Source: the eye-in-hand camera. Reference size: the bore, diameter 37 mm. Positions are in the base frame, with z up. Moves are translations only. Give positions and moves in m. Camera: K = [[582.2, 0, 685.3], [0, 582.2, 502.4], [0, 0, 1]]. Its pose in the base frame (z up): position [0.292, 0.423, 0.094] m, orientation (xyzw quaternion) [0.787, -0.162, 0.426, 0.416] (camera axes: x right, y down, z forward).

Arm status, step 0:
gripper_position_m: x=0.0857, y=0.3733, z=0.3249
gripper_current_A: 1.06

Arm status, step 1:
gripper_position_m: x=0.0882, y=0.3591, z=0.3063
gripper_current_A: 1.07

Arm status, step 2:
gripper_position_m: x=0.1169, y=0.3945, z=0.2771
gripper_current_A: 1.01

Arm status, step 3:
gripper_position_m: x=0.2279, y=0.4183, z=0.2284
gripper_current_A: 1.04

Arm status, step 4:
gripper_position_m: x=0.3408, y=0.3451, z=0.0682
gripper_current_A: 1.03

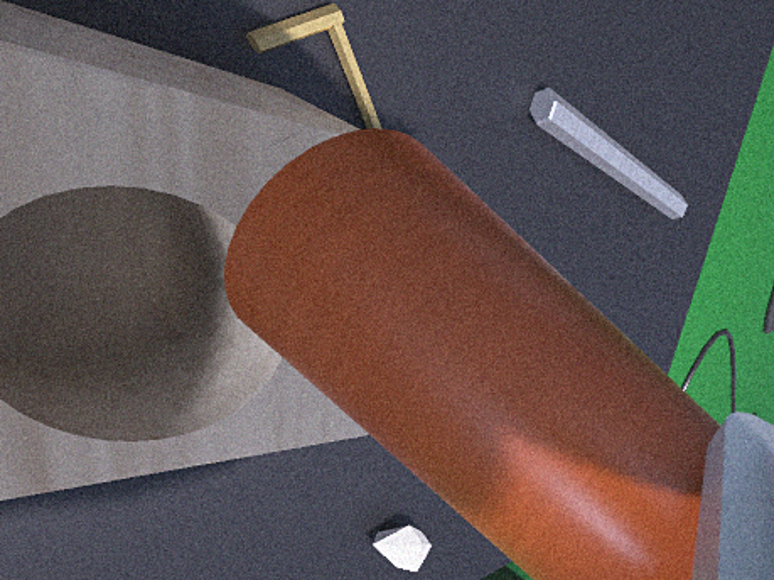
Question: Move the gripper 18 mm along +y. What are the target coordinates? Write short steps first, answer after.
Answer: Now at x=0.3408, y=0.3451, z=0.0682
Move by x=0.0000, y=0.0180, z=0.0000
x: 0.3408 + 0.0000 = 0.3408
y: 0.3451 + 0.0180 = 0.3631
z: 0.0682 + 0.0000 = 0.0682
=> x=0.3408, y=0.3631, z=0.0682
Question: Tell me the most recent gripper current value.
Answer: 1.03 A
